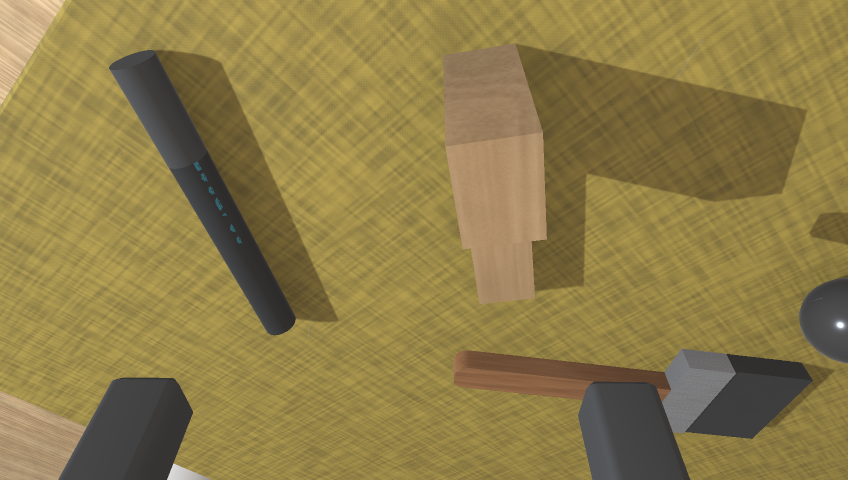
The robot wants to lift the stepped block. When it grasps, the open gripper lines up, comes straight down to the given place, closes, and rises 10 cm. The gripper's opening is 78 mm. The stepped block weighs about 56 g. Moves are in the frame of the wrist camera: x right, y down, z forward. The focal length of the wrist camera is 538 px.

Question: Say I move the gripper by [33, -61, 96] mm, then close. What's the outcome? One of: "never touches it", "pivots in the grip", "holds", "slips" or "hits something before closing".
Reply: holds

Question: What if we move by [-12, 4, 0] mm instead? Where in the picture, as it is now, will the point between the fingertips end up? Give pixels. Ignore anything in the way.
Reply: [323, 414]

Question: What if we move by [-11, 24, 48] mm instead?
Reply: [357, 429]

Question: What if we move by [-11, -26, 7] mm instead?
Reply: [331, 263]

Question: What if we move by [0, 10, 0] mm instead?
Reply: [383, 443]

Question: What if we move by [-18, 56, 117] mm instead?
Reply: [360, 447]

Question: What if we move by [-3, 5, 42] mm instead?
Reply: [384, 368]

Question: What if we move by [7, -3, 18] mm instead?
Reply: [417, 358]

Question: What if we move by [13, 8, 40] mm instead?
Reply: [441, 382]
